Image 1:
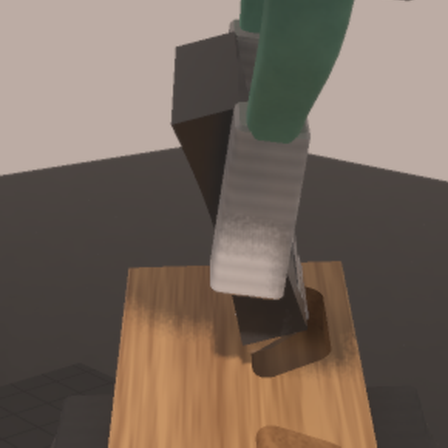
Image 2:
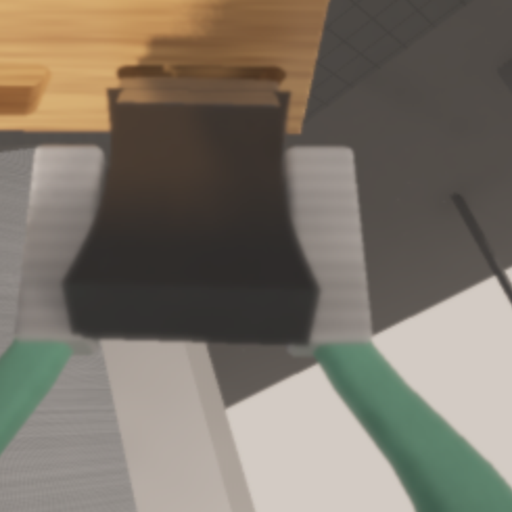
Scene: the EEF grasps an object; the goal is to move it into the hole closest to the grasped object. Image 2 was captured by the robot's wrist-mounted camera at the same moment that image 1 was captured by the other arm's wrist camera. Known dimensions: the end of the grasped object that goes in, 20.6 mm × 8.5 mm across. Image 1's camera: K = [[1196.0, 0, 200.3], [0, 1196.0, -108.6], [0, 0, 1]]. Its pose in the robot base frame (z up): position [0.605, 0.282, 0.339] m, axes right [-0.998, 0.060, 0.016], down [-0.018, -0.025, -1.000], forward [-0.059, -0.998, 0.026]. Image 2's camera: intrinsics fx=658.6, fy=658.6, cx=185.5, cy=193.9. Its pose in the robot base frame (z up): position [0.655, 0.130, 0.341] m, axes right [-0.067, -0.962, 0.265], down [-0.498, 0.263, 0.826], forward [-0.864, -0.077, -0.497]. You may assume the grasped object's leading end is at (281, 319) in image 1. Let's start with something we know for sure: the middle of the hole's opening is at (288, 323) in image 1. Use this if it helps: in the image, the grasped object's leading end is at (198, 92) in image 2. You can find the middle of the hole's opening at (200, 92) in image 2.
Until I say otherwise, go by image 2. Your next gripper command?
Swing the object's rear end 14 degrees further from the camera, pivoting on its tip. Move the object 0.09 cm further from the camera. Then push it straight in.
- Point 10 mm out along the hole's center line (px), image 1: (286, 258)
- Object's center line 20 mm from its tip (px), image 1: (242, 193)
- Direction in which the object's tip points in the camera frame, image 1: [0.28, 0.92, 0.26]
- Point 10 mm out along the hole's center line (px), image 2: (200, 149)
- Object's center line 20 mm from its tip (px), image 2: (195, 189)
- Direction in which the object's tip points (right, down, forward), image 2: [0.04, -0.67, 0.74]
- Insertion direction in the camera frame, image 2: [0.02, -0.83, 0.56]
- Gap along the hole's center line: 0.08 cm
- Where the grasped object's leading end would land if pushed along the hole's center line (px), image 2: (198, 88)
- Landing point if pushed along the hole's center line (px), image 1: (281, 324)

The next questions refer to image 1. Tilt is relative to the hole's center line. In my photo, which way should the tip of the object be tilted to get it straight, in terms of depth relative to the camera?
Toward the camera

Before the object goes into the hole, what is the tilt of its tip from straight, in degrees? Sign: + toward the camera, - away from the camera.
-2°
